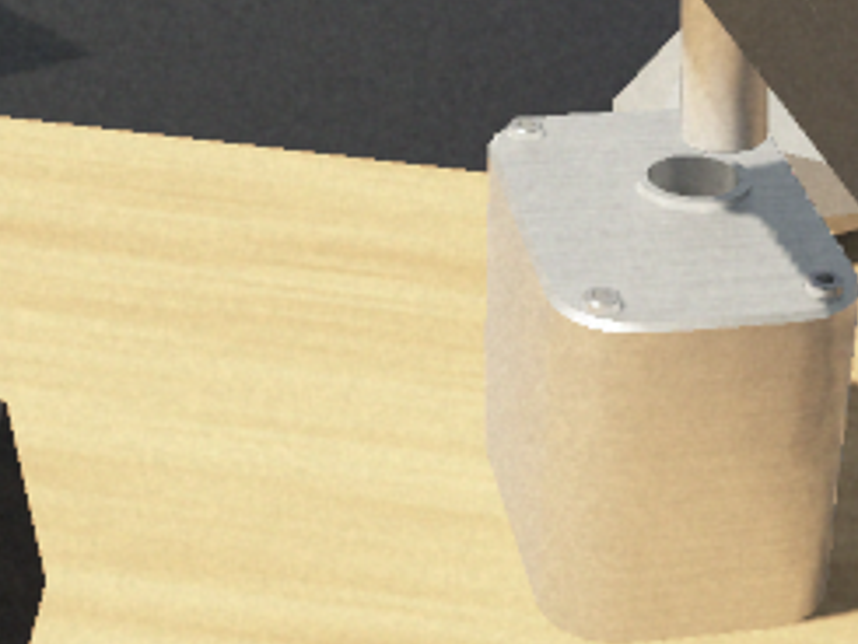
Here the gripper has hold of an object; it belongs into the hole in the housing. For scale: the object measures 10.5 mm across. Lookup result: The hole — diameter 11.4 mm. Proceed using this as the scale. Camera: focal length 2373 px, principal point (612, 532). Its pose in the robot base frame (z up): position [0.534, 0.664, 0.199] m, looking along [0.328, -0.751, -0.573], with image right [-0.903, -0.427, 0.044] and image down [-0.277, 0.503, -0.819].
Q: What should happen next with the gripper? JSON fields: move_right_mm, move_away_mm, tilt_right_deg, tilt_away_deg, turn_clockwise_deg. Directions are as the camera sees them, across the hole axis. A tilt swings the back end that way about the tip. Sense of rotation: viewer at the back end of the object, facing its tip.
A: {"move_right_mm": -3.3, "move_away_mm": 3.9, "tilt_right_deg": 3, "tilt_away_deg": 1, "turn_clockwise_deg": 0}

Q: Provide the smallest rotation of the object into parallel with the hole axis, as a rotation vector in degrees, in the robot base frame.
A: [2, -2, 0]

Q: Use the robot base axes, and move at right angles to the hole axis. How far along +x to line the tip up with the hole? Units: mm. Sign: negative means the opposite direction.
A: 4.5
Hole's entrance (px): (693, 176)
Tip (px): (723, 136)
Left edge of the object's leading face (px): (683, 135)
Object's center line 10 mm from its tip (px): (725, 58)
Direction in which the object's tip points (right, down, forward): [0.01, 0.81, 0.59]
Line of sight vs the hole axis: 64°
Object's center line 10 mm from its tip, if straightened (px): (729, 58)
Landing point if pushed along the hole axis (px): (719, 192)
